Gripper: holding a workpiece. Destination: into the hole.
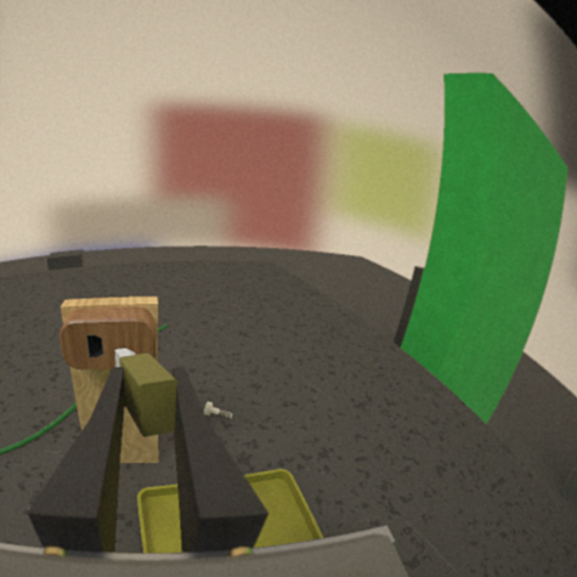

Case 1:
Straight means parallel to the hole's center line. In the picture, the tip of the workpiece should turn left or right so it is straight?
right
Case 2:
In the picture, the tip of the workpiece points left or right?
left
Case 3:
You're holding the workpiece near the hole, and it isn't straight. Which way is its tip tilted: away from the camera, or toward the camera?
away
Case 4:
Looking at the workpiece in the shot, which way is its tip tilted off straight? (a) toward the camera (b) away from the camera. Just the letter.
b
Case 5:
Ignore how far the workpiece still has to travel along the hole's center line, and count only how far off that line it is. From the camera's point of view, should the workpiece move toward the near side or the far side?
Toward the far side.
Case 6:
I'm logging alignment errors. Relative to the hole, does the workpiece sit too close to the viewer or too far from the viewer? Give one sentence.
It sits too close to the viewer.
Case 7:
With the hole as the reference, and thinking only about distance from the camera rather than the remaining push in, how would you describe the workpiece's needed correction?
Further from the camera
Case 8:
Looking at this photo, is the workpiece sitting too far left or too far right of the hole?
It's sitting too far right.
